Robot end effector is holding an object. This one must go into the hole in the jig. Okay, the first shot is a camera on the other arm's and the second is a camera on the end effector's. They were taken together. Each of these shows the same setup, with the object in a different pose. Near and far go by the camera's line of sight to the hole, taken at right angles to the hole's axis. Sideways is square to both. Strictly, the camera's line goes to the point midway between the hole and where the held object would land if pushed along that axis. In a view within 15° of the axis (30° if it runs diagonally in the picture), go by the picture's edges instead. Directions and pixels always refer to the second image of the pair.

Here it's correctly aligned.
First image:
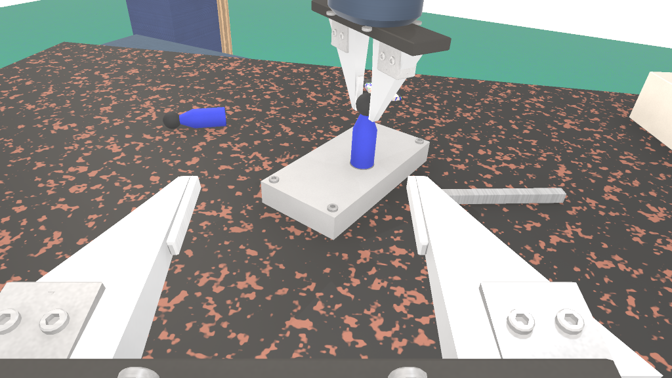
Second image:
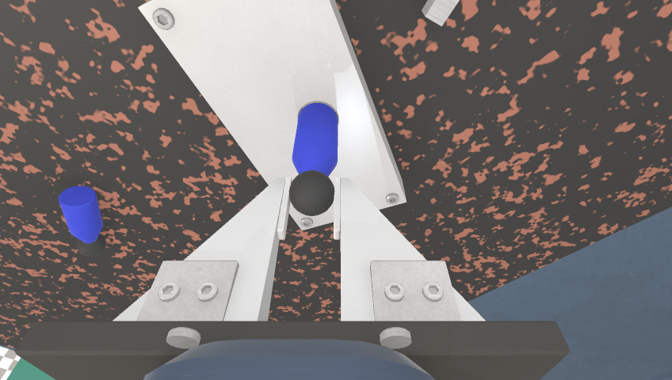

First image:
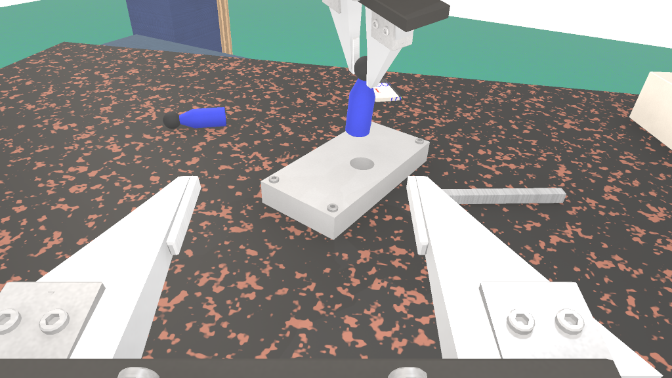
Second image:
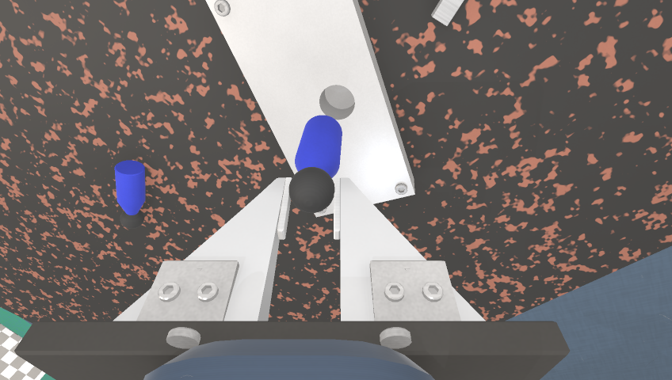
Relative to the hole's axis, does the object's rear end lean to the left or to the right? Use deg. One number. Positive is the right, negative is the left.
5
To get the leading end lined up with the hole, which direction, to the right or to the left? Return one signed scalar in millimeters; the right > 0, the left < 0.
0
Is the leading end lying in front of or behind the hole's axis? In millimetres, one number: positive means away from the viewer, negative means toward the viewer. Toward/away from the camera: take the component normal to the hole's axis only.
5
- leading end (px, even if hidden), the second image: [323, 132]
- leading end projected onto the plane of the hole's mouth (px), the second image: [332, 111]
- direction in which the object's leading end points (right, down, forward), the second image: [0.04, -0.55, 0.84]

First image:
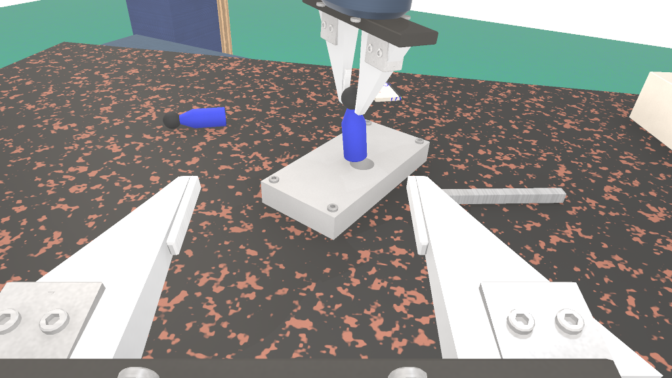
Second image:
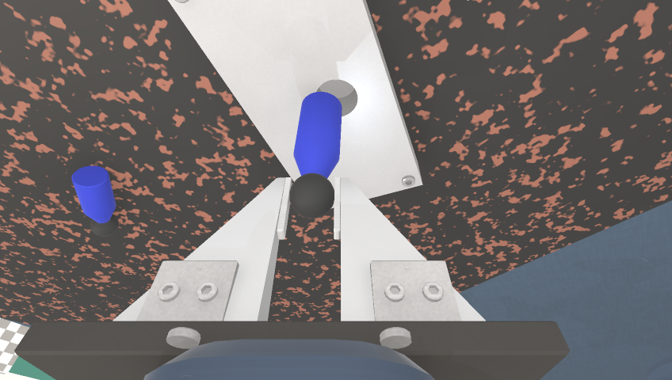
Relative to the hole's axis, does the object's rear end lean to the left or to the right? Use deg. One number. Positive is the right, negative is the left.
-1
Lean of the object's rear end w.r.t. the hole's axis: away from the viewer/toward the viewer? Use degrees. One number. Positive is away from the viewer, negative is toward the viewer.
7
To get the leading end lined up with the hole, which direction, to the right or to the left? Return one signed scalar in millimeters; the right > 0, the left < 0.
5
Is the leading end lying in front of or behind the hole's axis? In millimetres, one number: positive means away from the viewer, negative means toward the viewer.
2
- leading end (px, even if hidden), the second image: [321, 107]
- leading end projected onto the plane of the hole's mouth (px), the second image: [322, 103]
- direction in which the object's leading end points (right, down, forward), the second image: [0.04, -0.79, 0.62]

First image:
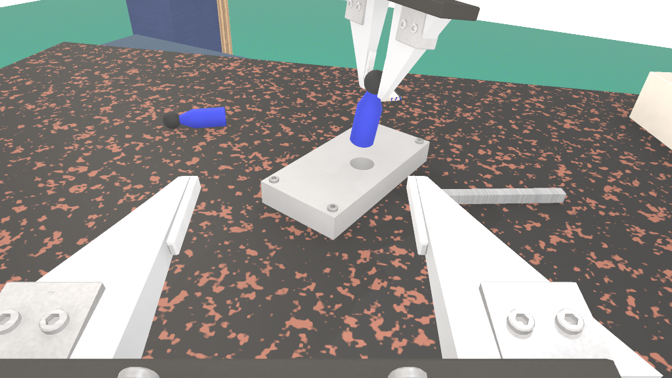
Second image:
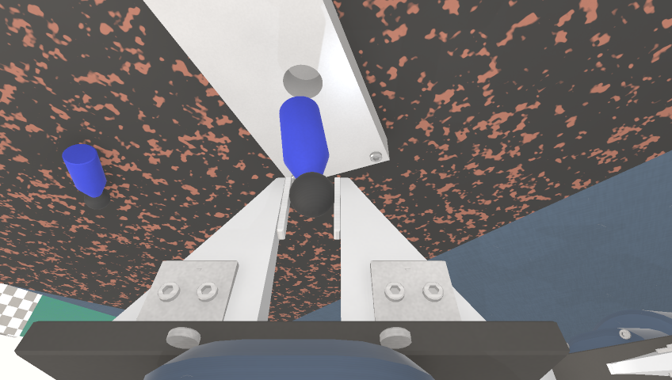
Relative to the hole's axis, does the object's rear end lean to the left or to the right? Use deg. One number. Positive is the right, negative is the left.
9
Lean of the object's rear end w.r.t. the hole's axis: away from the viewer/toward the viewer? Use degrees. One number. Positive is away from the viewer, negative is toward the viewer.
-4
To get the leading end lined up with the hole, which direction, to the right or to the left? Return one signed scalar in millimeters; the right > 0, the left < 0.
0
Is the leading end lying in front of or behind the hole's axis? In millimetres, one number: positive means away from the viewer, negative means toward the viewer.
2
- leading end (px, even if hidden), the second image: [299, 112]
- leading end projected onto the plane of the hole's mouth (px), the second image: [302, 86]
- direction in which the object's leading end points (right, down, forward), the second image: [-0.17, -0.74, 0.65]

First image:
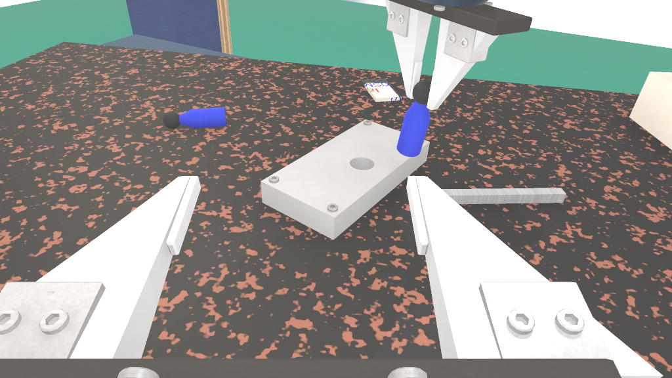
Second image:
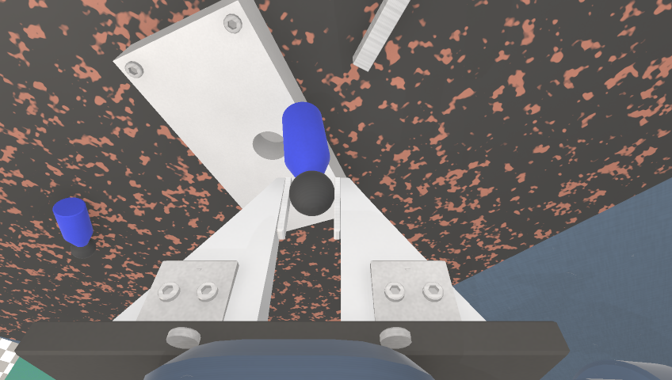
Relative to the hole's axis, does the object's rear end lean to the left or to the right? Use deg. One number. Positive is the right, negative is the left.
8
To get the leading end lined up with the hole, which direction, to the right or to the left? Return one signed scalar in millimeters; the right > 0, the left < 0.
-10
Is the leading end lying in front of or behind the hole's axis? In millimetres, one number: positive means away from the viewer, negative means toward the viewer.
-26
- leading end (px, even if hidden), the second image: [302, 118]
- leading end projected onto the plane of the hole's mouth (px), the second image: [304, 101]
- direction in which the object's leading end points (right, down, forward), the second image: [-0.15, -0.68, 0.71]
